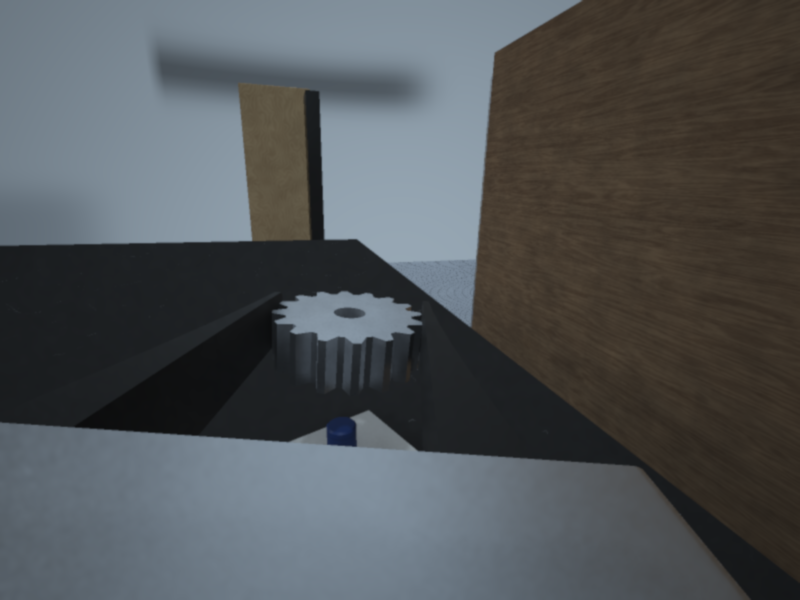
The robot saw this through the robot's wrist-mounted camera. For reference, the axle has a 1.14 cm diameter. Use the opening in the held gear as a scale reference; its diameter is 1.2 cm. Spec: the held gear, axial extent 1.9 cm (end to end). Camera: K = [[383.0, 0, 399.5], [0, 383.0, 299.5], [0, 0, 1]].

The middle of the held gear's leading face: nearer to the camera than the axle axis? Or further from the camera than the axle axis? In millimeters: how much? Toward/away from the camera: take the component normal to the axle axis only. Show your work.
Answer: Lower end at (347, 357), axle at (341, 424)
Gap along the axis ≈ 22.4 mm
Pushed straight on, it lands at (348, 407)
Its miss has a component of 16.5 px further from the camera
Scale that way ≈ 1.46 px/mm
Offset = 16.5 / 1.46 = 11.3 mm
So: further, 11.3 mm

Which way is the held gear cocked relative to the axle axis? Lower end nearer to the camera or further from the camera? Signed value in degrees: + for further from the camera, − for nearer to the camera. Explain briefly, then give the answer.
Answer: Lower end at (347, 357)
10 mm back along its center line: (348, 333)
If it were straight, that would be at (346, 333)
The difference has a component of 0.1 px nearer to the camera
At about 0.98 px/mm, that's 0.1 / 0.98 = 0.1 mm
Its rear end leans asin(0.1 / 10) = 1° that way, so its lower end points further from the camera
So: 1

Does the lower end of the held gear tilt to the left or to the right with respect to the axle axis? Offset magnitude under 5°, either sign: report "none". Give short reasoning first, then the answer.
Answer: Lower end at (347, 357)
10 mm back along its center line: (348, 333)
If it were straight, that would be at (346, 333)
The difference has a component of 1.7 px to the right
At about 2.63 px/mm, that's 1.7 / 2.63 = 0.6 mm
Its rear end leans asin(0.6 / 10) = 3° that way, so its lower end points to the left
So: none
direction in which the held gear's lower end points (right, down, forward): [-0.09, 0.95, 0.30]
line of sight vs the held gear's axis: 64°
